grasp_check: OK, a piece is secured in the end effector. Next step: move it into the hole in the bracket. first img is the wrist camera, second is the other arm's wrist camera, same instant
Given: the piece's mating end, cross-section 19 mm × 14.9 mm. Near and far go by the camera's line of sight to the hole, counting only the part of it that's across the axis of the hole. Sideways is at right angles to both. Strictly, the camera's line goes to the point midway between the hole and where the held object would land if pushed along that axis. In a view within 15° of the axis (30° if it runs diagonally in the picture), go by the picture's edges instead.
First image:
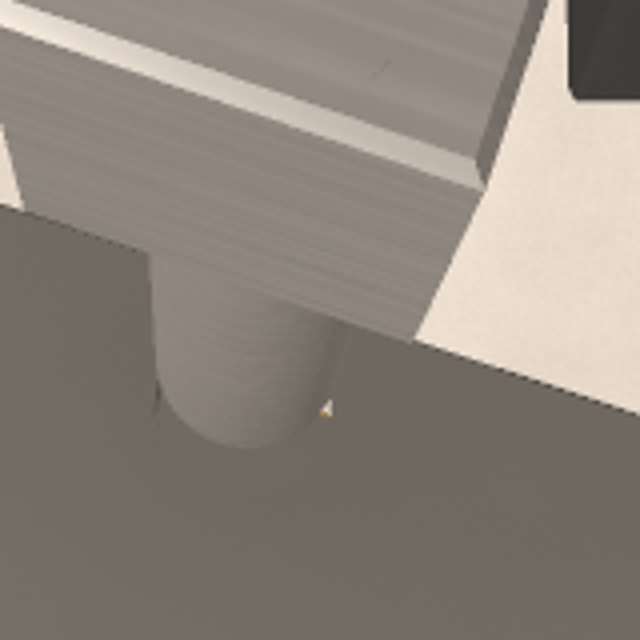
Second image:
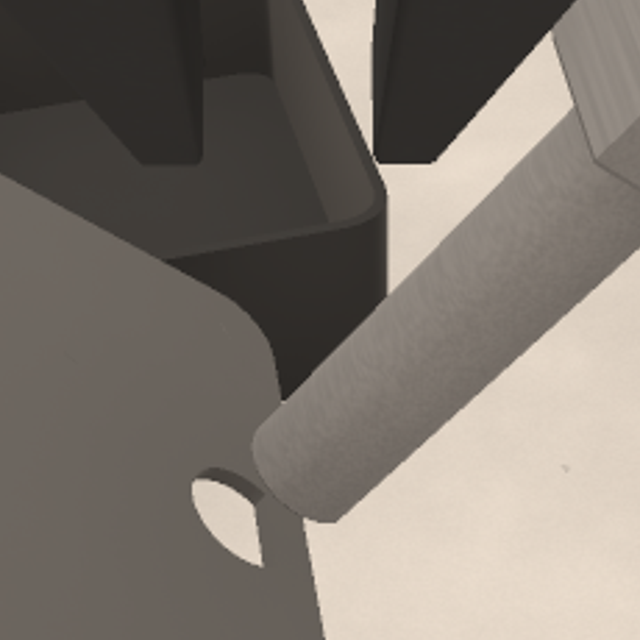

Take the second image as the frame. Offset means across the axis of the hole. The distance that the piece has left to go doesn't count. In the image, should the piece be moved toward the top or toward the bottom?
Top
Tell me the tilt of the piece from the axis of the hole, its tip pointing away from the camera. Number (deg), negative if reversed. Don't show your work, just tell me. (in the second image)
6
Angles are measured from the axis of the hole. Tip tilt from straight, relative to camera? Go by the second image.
6° away from the camera.
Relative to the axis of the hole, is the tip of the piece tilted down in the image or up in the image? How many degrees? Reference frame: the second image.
Up, 1 deg
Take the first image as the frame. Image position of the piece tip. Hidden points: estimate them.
(247, 360)
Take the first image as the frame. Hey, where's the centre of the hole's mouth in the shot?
(242, 408)
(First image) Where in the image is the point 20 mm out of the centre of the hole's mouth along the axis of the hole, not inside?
(235, 350)
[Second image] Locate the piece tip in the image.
(298, 476)
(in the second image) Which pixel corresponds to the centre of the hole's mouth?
(242, 516)
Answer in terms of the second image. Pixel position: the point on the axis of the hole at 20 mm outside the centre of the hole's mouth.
(322, 436)
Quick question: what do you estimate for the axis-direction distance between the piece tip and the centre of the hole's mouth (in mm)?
11.8 mm
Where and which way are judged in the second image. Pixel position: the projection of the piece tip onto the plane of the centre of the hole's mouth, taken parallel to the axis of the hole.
(252, 522)
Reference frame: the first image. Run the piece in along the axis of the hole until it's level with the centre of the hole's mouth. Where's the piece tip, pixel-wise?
(251, 393)
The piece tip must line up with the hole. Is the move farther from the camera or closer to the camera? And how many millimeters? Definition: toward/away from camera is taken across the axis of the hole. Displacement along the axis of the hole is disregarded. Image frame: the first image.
Closer, 1.5 mm
